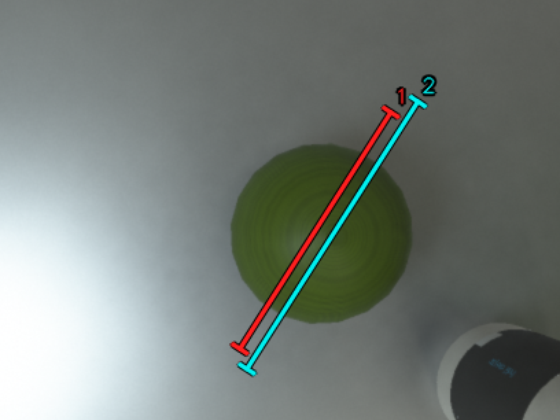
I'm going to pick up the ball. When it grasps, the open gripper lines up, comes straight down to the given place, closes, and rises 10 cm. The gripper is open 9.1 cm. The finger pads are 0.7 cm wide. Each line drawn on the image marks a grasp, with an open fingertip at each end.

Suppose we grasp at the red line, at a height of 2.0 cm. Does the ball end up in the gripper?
Yes.
